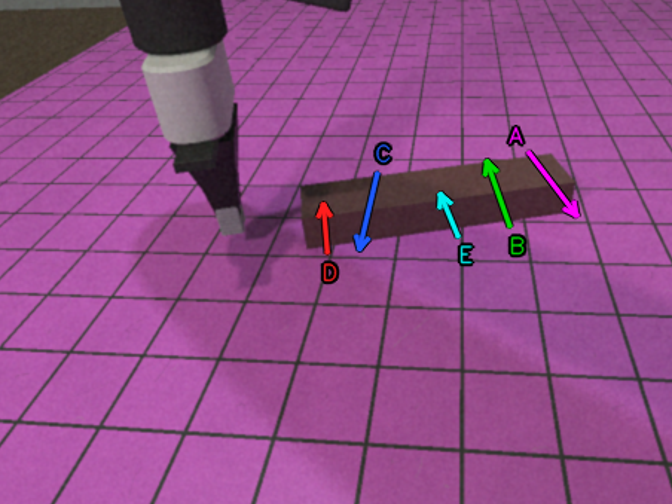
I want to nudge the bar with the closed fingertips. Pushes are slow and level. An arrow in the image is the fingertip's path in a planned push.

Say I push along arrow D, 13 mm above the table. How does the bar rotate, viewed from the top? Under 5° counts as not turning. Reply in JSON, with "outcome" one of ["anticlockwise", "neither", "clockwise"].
{"outcome": "clockwise"}
